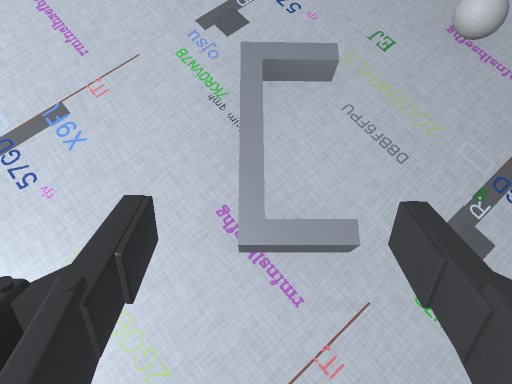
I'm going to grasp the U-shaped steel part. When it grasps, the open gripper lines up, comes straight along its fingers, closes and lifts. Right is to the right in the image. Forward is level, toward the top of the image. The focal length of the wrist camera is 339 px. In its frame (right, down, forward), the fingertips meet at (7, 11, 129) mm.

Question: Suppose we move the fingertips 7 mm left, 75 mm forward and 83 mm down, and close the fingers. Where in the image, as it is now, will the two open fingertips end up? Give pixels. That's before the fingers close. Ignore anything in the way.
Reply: (186, 146) and (318, 149)

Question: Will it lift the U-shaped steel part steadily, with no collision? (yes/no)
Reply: yes
